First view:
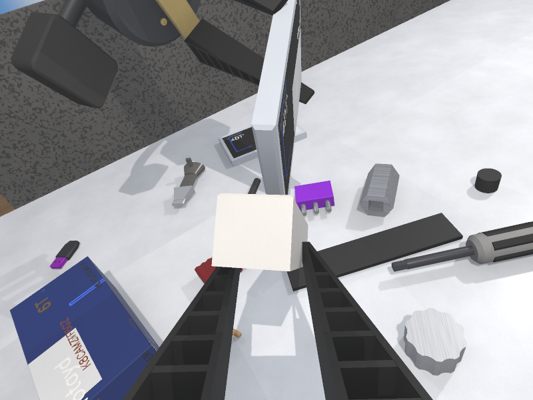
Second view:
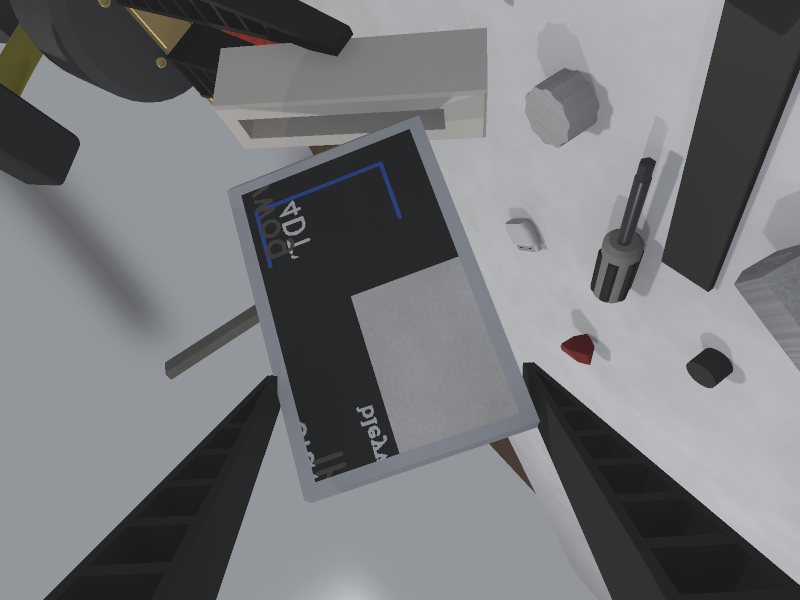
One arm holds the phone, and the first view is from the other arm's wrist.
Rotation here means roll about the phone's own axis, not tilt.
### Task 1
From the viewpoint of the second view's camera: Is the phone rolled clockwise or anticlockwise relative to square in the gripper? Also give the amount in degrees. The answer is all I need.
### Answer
anticlockwise, 9 degrees
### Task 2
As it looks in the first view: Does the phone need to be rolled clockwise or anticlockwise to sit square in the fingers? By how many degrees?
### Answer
anticlockwise, 9 degrees
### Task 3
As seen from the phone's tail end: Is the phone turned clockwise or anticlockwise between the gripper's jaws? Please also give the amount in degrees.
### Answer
anticlockwise, 9 degrees
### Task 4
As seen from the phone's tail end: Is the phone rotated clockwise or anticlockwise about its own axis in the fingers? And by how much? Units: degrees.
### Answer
anticlockwise, 9 degrees
